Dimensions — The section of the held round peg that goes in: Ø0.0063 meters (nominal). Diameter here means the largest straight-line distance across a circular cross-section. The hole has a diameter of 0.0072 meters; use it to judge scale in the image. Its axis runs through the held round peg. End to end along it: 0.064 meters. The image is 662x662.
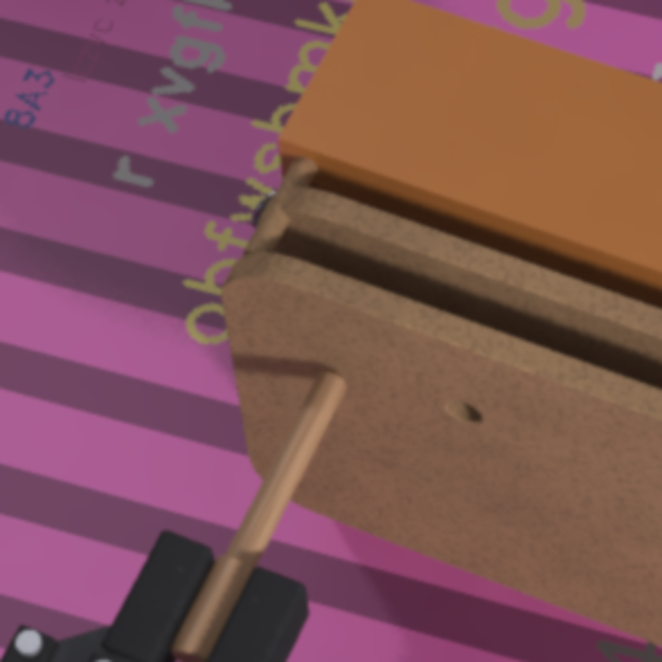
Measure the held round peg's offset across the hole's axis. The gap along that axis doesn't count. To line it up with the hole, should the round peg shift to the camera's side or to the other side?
the camera's side
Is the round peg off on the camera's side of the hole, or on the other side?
the other side
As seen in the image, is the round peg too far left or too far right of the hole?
Too far left
